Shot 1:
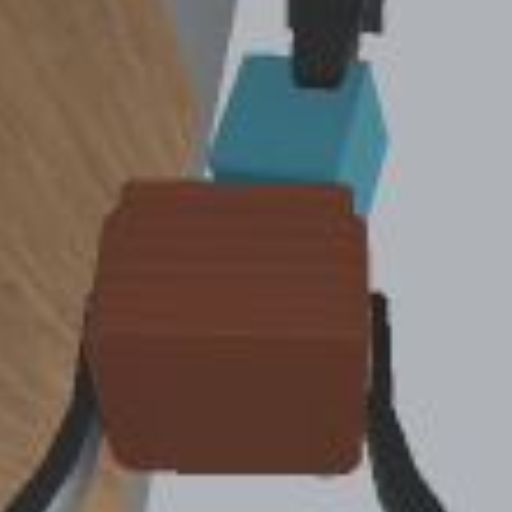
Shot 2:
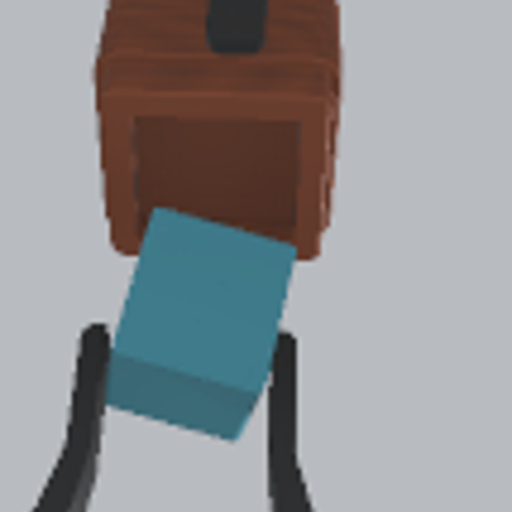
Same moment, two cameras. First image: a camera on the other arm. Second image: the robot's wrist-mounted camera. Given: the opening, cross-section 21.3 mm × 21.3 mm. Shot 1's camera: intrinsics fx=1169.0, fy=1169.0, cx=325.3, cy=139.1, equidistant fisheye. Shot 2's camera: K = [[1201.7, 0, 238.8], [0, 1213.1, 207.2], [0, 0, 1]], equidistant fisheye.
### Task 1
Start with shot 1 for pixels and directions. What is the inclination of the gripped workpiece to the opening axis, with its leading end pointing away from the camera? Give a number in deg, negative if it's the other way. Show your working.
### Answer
Leading end at (283, 210)
20 mm back along its center line: (319, 94)
If it were straight, that would be at (286, 108)
The difference has a component of 19.8 px closer to the camera
At about 5.07 px/mm, that's 19.8 / 5.07 = 3.9 mm
Its rear end leans asin(3.9 / 20) = 11° that way, so its leading end points farther from the camera
So: 11

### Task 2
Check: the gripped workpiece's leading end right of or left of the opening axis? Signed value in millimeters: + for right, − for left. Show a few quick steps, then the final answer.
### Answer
Leading end at (283, 210), opening at (239, 254)
Gap along the axis ≈ 8.0 mm
Pushed straight in, it lands at (282, 256)
Its miss has a component of 42.9 px right
Scale that way ≈ 7.73 px/mm
Offset = 42.9 / 7.73 = 5.5 mm
So: 5.5

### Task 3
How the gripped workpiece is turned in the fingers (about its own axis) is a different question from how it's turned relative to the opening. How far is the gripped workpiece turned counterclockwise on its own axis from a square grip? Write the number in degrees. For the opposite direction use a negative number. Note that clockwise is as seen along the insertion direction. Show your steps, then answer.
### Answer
Across its leading end, its midline runs from (226, 204) to (343, 216)
Square in the fingers, that would run from (224, 198) to (344, 222)
So it's rolled about 10° clockwise
So: -10

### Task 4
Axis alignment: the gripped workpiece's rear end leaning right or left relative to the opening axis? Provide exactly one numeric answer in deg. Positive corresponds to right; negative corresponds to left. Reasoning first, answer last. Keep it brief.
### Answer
Leading end at (283, 210)
20 mm back along its center line: (319, 94)
If it were straight, that would be at (286, 108)
The difference has a component of 31.8 px right
At about 6.91 px/mm, that's 31.8 / 6.91 = 4.6 mm
Its rear end leans asin(4.6 / 20) = 13° that way, so its leading end points left
So: 13

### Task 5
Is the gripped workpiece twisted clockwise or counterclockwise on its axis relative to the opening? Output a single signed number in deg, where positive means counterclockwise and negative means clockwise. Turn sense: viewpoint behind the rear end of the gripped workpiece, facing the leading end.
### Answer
-11
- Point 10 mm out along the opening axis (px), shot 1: (243, 197)
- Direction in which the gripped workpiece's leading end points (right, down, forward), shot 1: [-0.24, 0.80, -0.55]
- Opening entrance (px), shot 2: (215, 182)
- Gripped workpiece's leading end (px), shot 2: (215, 258)
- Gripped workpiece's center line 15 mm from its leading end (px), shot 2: (187, 362)
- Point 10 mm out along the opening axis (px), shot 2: (211, 238)
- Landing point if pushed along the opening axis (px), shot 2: (218, 214)
